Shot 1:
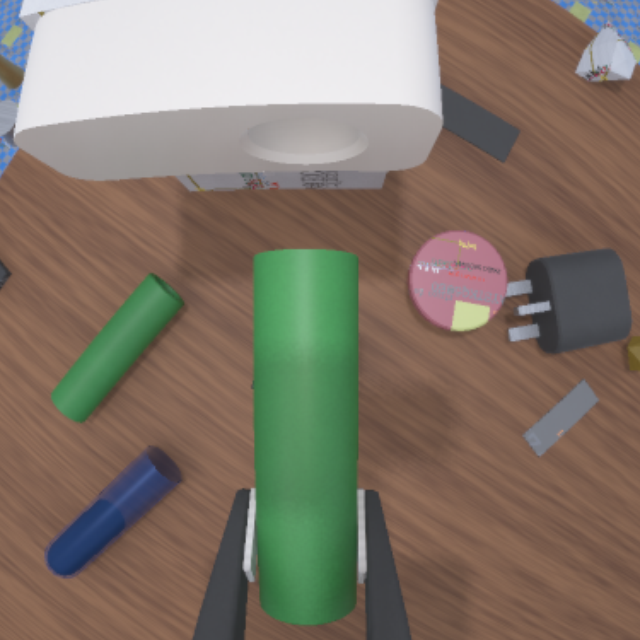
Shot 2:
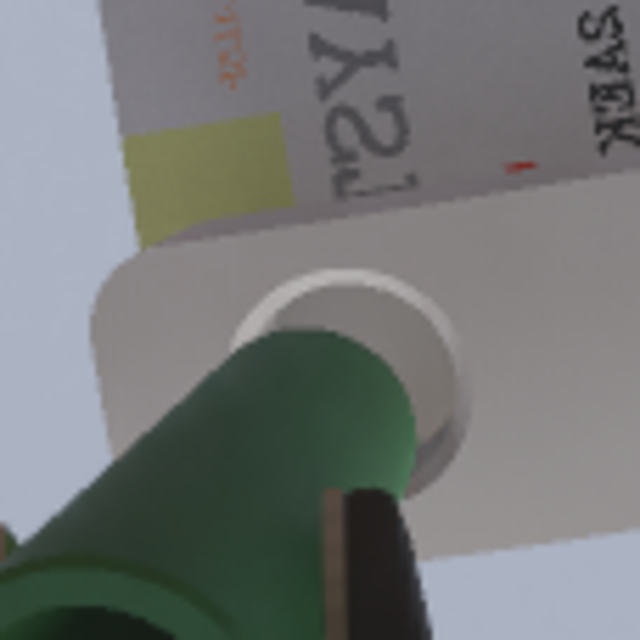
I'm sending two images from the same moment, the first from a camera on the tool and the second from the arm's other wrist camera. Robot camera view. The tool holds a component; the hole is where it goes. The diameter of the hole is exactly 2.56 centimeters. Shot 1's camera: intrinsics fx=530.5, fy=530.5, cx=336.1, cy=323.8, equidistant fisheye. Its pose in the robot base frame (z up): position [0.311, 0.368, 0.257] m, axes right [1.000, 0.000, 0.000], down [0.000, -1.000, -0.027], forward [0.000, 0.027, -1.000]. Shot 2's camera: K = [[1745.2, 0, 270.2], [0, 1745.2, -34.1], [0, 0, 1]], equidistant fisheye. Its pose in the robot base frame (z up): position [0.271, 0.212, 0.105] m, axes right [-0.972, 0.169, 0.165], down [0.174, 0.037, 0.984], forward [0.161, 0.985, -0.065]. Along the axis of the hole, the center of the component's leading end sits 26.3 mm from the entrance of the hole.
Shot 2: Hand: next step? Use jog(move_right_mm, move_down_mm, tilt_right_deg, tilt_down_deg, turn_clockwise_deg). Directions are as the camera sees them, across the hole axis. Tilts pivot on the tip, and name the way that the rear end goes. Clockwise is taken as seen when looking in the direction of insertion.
jog(0.9, 0.8, 0, 0, 0)
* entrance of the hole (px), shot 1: (303, 143)
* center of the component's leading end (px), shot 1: (305, 257)
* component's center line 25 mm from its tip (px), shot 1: (305, 371)
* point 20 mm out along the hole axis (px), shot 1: (302, 228)
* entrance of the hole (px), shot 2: (346, 392)
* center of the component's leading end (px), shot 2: (305, 436)
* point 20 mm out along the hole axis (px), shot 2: (322, 430)
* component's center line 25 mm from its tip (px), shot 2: (262, 499)
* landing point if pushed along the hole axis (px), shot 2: (339, 385)
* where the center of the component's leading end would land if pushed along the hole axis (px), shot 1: (307, 145)
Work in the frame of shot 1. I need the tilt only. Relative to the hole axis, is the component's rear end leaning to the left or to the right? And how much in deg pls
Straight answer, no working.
0°
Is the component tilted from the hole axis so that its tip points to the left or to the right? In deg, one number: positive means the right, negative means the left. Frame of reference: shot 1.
0
